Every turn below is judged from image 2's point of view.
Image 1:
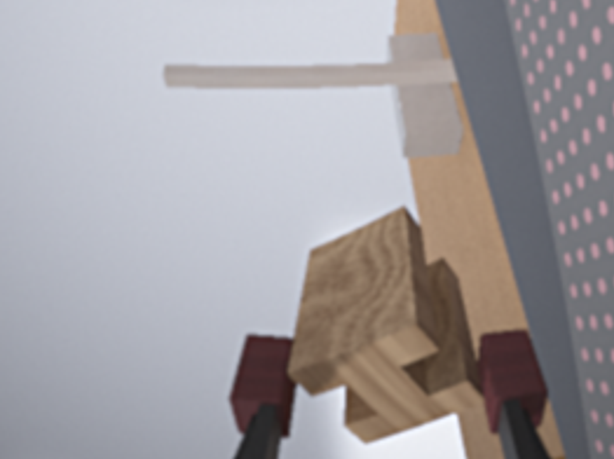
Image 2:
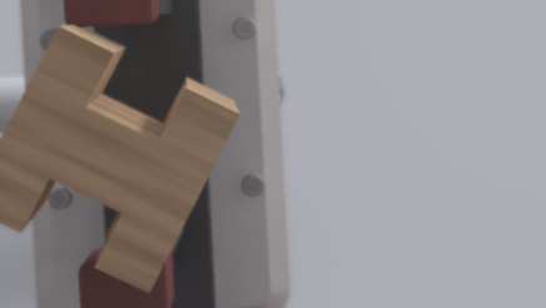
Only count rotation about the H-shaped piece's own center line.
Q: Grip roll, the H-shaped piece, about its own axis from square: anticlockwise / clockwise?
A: Clockwise
